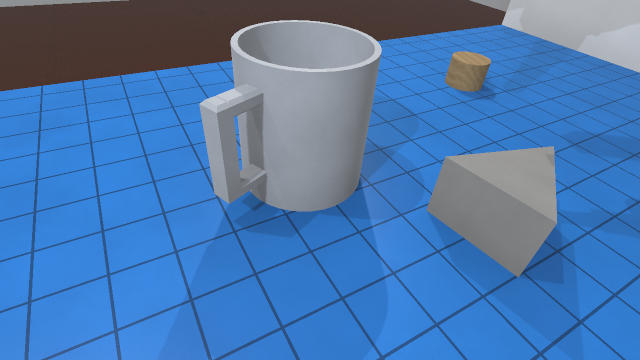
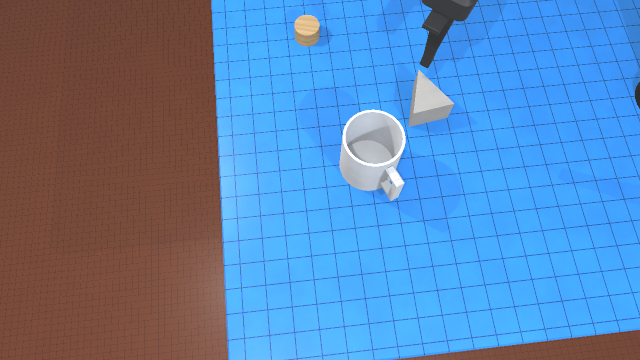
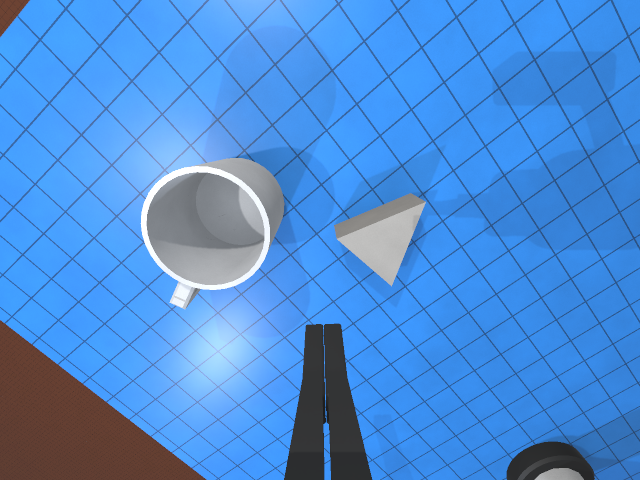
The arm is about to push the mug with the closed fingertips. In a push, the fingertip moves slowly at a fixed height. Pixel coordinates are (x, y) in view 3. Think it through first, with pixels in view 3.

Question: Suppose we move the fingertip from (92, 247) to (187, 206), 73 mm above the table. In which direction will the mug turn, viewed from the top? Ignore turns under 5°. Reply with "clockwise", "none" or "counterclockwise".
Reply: Center of mass: (224, 220)
Looking along the push, its line passes 22 mm left of the center of mass.
Pushing on the left turns it clockwise.
Answer: clockwise
